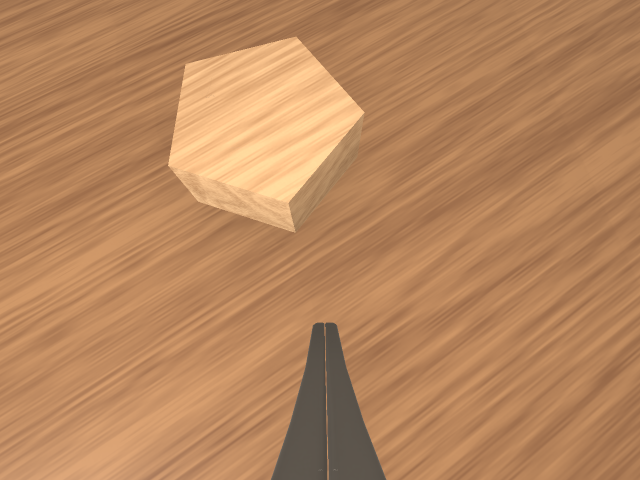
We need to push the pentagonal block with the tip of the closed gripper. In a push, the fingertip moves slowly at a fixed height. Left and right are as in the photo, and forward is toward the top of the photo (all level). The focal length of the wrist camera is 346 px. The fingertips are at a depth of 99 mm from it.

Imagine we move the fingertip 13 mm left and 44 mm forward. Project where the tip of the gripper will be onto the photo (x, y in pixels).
[283, 191]

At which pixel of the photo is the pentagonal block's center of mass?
[267, 136]

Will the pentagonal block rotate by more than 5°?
No.
